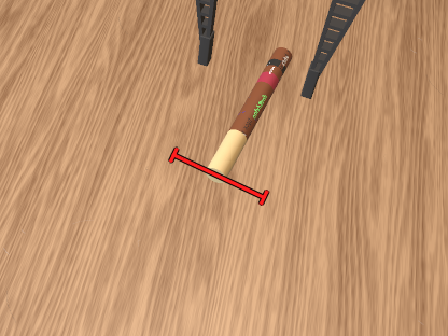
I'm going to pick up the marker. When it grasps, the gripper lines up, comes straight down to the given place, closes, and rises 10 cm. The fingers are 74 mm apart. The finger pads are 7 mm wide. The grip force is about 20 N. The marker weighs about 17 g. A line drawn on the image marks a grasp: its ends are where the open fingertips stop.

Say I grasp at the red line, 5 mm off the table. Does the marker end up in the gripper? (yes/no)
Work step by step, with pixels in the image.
Open fingertips: (173, 154) and (263, 197)
Way in: clear.
The fingers overlap it by 11 mm from their tips.
Width at the pads: 16 mm
Once gripped, the pads press on it head-on.
Weight: about 17 g
Center of mass: (251, 111), 68 mm horizontally from the middle of where it's gripped
The pads can hold that.
Answer: yes
